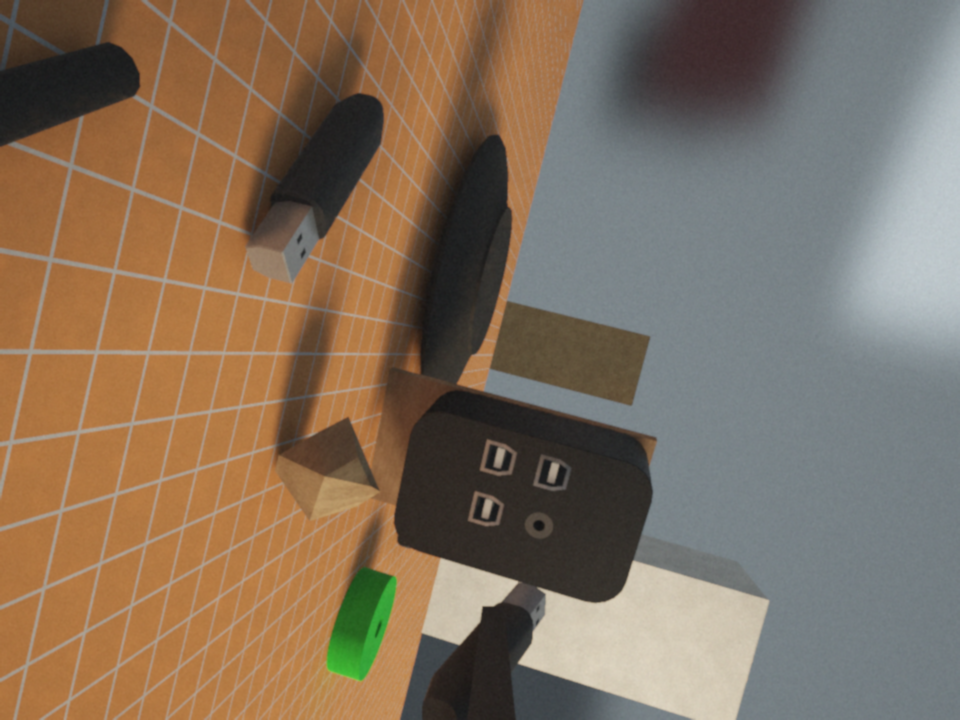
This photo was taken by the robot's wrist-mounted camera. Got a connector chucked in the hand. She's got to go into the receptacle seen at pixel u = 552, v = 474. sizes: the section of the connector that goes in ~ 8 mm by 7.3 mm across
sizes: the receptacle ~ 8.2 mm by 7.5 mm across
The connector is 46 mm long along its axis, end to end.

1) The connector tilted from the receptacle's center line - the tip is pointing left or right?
Right

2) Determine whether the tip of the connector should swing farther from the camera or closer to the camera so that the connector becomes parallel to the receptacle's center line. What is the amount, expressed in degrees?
0 degrees

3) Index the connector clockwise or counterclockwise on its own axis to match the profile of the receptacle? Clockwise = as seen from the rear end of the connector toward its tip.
Clockwise

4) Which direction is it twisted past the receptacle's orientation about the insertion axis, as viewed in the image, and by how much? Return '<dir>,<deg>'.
counterclockwise,12

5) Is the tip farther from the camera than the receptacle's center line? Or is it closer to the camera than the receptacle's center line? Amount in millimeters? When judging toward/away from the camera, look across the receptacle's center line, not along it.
Farther, 14.6 mm

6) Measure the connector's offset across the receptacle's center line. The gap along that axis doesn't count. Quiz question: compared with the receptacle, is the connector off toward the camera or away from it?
Away from it

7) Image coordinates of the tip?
(532, 600)

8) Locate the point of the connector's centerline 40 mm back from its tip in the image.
(455, 697)

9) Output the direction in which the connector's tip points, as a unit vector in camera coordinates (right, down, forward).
[0.44, -0.16, 0.89]

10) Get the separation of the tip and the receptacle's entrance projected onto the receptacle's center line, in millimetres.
45.1 mm

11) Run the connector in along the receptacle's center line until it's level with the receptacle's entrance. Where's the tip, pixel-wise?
(548, 518)

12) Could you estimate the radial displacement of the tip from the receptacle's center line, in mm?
14.7 mm
